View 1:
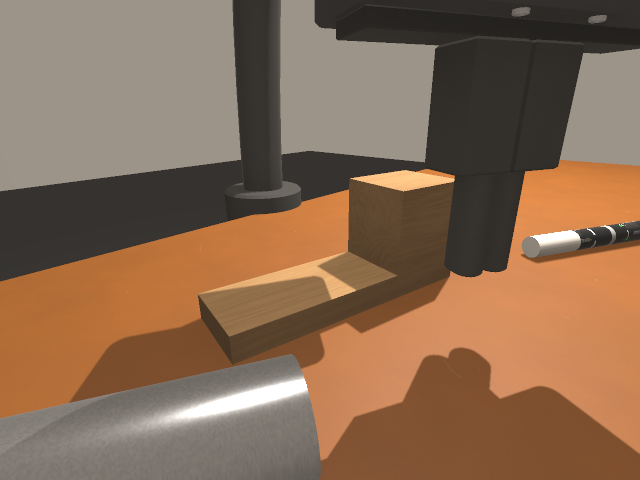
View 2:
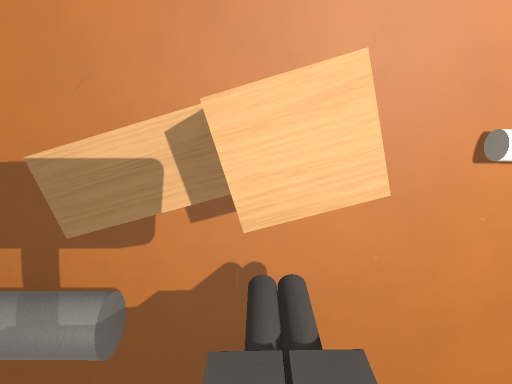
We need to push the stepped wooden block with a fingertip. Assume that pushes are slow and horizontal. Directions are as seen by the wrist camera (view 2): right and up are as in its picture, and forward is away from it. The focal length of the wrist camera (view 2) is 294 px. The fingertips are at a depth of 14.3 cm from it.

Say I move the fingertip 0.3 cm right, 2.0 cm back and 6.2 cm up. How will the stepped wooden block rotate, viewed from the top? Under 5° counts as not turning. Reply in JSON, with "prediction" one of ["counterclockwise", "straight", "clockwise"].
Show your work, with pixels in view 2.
The push goes from (276, 289) to (287, 155).
In view 2, it goes mostly up.
The center of mass is at (235, 148). Projected to the push's height, it's at (233, 153).
The push's line passes right of the center of mass.
Pushing up, right of the center of mass, turns it counterclockwise.
Answer: {"prediction": "counterclockwise"}
